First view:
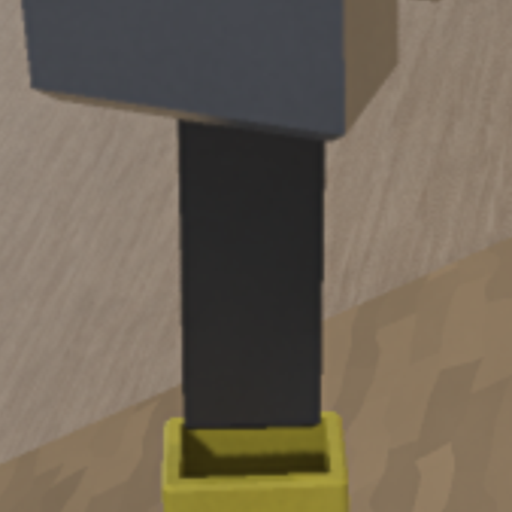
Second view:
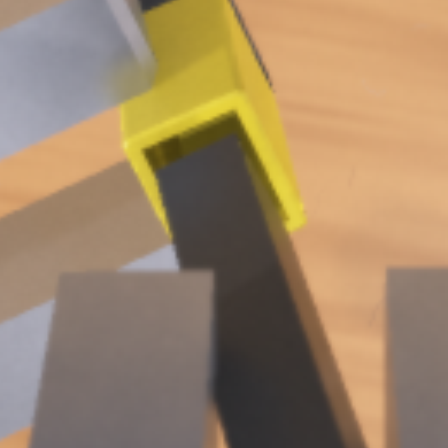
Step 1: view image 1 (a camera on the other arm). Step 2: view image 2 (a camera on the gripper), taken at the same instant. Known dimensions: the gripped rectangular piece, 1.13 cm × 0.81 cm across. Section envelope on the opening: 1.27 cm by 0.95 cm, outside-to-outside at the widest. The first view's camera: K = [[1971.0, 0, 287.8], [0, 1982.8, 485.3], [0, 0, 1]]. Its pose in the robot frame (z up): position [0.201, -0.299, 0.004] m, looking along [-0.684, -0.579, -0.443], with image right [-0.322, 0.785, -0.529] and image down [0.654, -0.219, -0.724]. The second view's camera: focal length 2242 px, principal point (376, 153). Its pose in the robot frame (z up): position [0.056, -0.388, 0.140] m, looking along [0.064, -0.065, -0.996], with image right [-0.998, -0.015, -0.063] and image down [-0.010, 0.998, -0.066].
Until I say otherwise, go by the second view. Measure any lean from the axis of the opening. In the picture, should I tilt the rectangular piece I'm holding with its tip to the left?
No
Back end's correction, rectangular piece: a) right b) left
b
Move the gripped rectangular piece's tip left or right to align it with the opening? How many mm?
0 mm
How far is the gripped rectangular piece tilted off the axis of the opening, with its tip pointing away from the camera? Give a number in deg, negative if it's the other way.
-1
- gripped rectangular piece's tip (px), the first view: (250, 411)
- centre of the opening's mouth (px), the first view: (254, 447)
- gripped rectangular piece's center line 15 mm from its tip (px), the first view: (249, 243)
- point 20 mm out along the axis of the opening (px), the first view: (246, 229)
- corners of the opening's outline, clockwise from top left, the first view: (180, 423), (325, 417), (331, 473), (179, 478)
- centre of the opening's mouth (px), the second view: (216, 185)
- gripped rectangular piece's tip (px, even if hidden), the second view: (220, 198)
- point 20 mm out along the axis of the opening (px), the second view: (234, 285)
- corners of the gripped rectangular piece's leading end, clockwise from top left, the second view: (163, 171), (230, 138), (276, 224), (211, 256)
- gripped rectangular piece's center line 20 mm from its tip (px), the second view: (253, 302)
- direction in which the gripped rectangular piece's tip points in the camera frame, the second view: [-0.20, -0.42, 0.89]
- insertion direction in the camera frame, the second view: [-0.14, -0.41, 0.90]
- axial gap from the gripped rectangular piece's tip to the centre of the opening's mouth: 3 mm
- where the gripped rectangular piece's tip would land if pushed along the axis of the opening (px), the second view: (217, 182)
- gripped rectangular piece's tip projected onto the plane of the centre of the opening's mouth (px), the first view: (251, 446)
